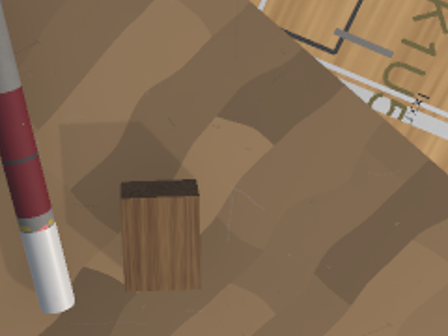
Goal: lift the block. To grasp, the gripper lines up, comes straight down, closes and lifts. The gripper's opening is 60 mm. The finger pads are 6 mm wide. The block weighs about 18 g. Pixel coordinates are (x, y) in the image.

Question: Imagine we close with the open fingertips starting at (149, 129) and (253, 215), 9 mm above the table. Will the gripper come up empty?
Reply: Yes.
